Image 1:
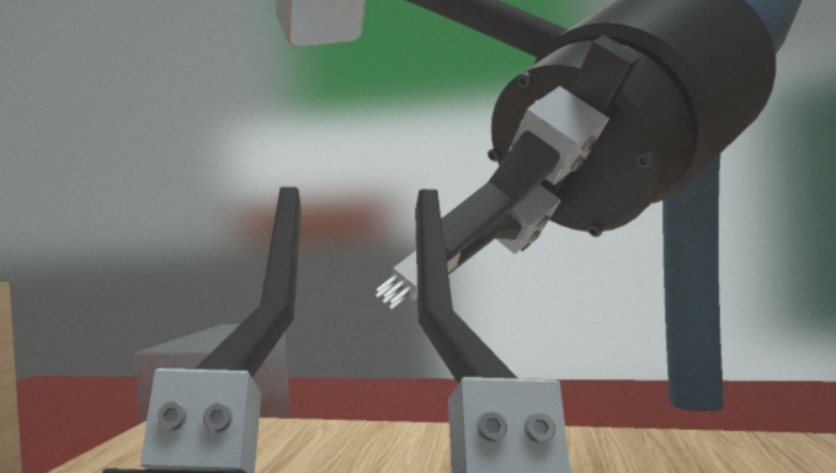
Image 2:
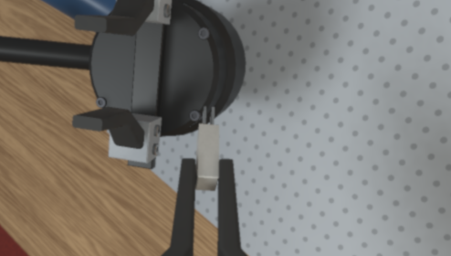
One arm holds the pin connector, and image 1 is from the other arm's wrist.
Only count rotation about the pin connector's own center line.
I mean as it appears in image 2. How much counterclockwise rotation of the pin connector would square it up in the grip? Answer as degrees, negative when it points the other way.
5.4
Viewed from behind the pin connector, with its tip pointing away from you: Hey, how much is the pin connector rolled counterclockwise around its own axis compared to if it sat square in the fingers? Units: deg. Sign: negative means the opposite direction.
-5.4
